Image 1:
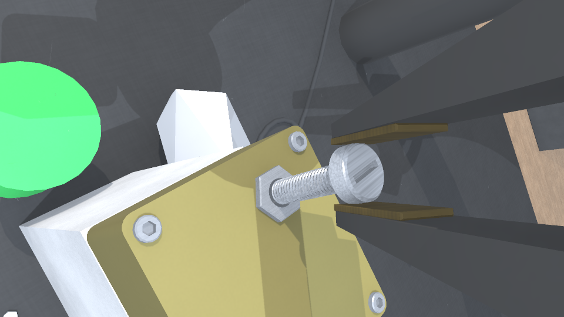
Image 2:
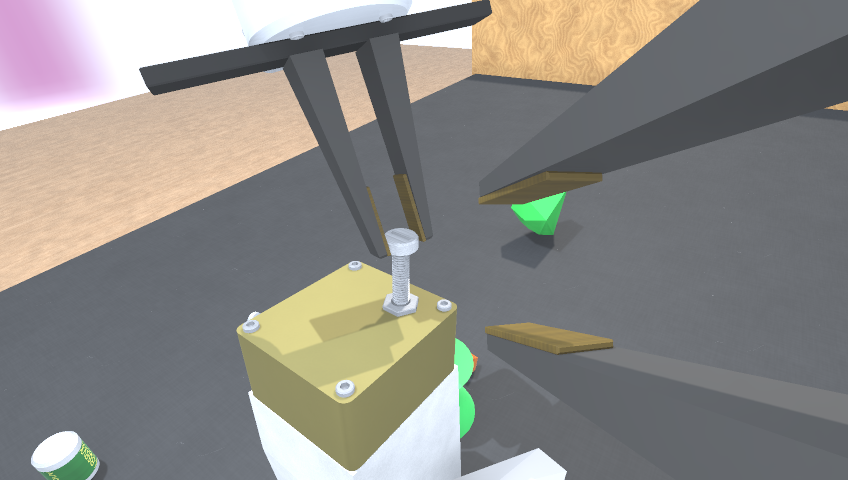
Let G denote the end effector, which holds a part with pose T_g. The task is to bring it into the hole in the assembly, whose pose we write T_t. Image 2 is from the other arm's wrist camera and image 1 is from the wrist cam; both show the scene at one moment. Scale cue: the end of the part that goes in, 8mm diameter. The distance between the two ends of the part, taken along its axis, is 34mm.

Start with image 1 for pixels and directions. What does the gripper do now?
It's lined up and straight, so slide it straight in.
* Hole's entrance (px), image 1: (281, 192)
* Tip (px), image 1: (281, 192)
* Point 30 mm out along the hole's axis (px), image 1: (350, 175)
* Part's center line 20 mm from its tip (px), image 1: (326, 181)
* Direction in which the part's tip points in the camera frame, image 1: [-0.62, 0.22, 0.76]
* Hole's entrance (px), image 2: (400, 300)
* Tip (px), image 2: (400, 299)
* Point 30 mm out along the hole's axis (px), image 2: (399, 244)
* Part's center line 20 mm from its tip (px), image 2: (400, 263)
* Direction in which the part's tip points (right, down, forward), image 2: [-0.03, 0.86, 0.51]
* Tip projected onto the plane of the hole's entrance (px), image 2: (400, 300)
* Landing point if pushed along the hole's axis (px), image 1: (280, 192)

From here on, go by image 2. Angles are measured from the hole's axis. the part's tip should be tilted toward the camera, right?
yes

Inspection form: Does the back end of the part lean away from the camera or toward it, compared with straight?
The back end leans 2° toward the camera.
